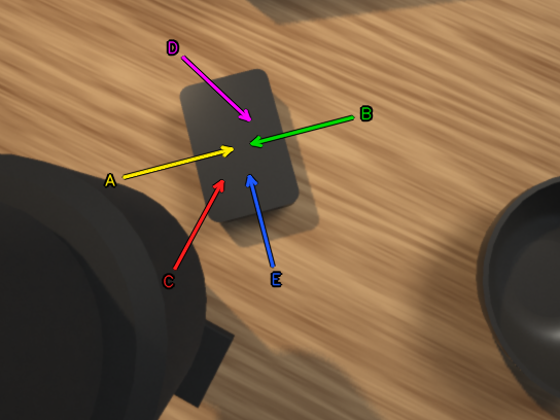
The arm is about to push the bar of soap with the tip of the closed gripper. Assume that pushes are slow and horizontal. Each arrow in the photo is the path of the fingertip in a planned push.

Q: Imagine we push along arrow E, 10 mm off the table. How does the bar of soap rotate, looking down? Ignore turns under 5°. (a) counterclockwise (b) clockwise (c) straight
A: c

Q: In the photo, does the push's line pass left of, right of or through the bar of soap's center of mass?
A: Through it

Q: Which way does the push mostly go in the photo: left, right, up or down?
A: up

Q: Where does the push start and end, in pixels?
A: From (272, 265) to (249, 176)
